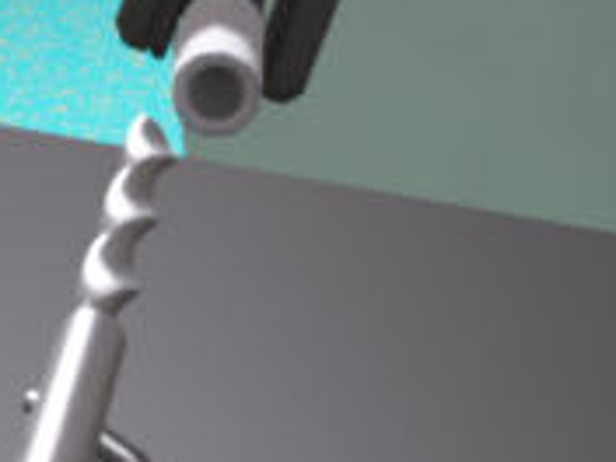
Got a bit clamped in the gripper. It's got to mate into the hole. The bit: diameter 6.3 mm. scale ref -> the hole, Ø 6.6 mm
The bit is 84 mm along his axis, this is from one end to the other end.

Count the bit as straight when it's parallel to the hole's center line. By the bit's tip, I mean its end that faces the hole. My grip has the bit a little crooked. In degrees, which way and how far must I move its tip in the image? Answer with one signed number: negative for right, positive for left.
3.0°
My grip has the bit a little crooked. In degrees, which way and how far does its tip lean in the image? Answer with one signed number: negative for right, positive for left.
-3.0°
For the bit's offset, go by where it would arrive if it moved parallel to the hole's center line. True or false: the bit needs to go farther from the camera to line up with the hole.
False
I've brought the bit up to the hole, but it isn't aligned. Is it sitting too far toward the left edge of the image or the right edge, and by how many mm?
The left edge, 6.2 mm
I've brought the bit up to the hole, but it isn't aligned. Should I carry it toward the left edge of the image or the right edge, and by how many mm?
The right edge, 6.2 mm
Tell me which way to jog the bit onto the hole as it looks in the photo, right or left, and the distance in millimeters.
Right, 6.2 millimeters
